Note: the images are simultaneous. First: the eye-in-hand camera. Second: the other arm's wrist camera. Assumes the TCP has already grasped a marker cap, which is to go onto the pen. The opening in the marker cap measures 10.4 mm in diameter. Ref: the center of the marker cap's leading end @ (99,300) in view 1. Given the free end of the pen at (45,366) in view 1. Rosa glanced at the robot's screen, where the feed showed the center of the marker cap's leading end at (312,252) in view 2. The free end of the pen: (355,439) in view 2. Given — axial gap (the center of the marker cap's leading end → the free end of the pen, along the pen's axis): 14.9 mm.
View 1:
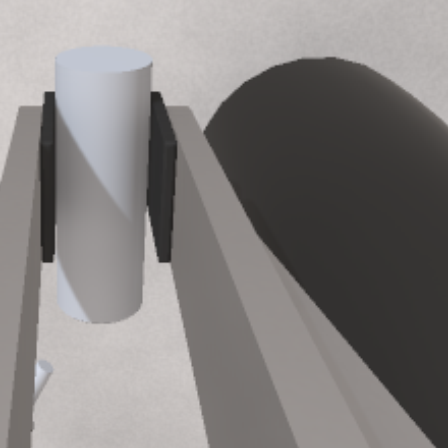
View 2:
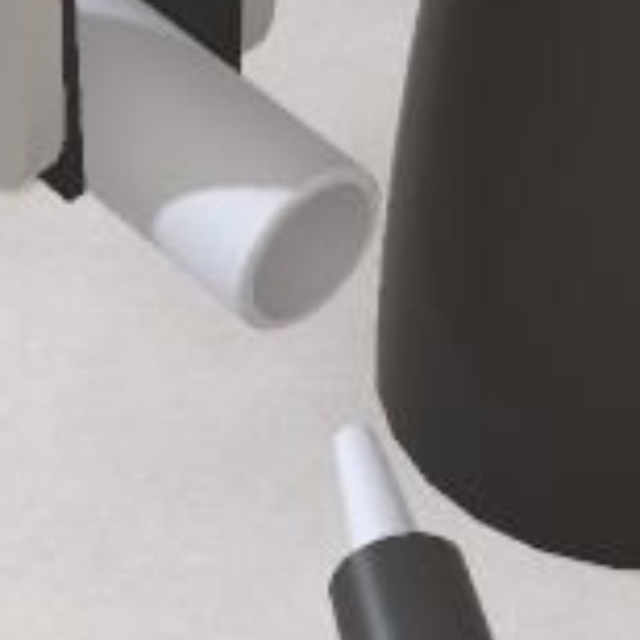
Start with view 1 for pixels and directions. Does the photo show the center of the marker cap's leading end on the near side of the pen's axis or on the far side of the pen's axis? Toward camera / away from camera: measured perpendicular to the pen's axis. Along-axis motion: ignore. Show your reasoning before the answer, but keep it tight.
View 1: leading end at (99,300), pen at (45,366)
View 2: leading end at (312,252), pen at (355,439)
Let g be the gap along the axis, d the offset away from view 1's camera, and s the offset to the right in view 1
s ≈ 0.9 mm
In view 1 it looks 12.0 mm out along the axis: 0.85 g + 0.52 d = 12.0
In view 2 it looks 12.3 mm out along the axis: 0.77 g - 0.64 d + 0.06 s = 12.3
Solving: g = 14.9 mm, d = -1.2 mm
Final answer: near side
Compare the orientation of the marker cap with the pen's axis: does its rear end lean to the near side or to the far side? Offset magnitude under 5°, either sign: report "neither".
near side
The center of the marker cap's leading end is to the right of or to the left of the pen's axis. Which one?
right
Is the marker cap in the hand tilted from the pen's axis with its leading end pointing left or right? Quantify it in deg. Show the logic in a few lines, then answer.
Leading end at (99,300)
30 mm back along its center line: (102,105)
If it were straight, that would be at (216,133)
The difference has a component of 107.5 px left
At about 7.55 px/mm, that's 107.5 / 7.55 = 14.2 mm
Its rear end leans asin(14.2 / 30) = 28° that way, so its leading end points right
Final answer: right, 28°
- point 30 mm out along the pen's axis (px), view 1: (151,214)
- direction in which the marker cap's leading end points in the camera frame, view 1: [0.00, 0.92, 0.39]
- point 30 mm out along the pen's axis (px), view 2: (260,119)
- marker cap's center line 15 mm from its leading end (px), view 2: (162,133)
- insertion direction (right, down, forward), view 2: [0.17, 0.78, -0.60]
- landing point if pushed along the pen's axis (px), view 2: (363,421)
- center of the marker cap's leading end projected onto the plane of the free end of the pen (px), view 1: (48,373)
